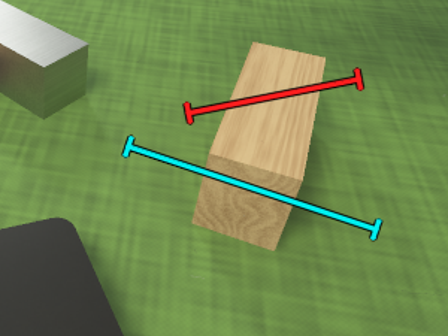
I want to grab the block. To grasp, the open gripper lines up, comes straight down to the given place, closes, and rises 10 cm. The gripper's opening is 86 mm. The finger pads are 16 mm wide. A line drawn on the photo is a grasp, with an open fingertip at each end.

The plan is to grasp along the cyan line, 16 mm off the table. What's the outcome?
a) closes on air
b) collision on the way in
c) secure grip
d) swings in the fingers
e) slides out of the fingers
c
